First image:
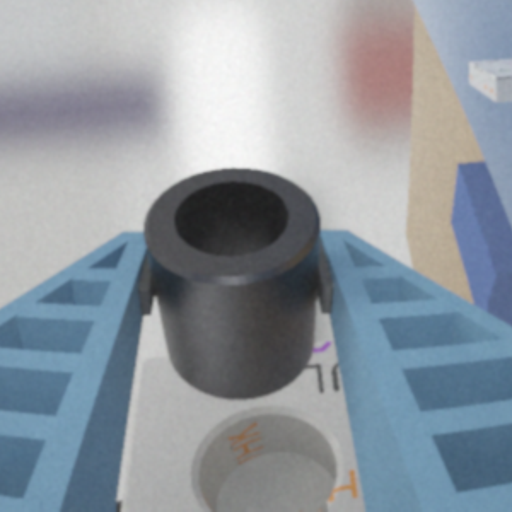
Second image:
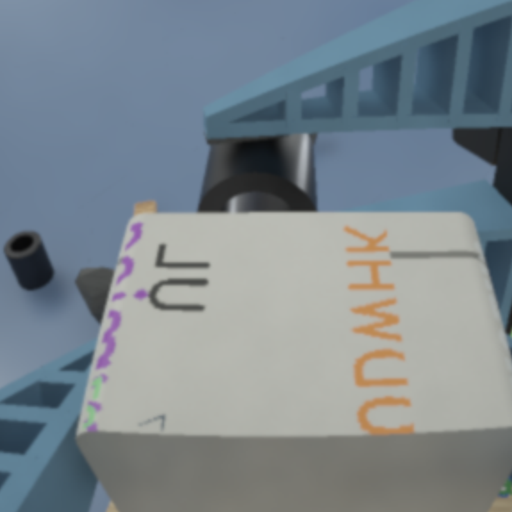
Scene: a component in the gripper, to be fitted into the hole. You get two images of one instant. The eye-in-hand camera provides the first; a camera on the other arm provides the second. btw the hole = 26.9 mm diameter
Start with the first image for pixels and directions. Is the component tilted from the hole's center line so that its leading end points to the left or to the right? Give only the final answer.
Left

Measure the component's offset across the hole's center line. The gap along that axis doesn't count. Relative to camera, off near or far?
Far

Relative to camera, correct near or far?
Near
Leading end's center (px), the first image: x=240, y=339
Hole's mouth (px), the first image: x=266, y=468
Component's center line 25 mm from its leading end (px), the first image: x=232, y=234
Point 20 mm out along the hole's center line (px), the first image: x=251, y=419
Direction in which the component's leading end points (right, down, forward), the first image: [0.02, 0.87, 0.50]
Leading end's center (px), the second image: x=257, y=225
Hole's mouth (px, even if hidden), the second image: x=323, y=326
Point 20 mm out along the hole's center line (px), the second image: x=320, y=248
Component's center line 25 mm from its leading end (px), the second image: x=261, y=163
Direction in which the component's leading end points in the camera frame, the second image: [0.06, 0.57, -0.82]
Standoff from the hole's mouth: 26.1 mm
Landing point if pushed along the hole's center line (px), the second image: x=250, y=324
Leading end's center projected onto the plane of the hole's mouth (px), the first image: x=260, y=413
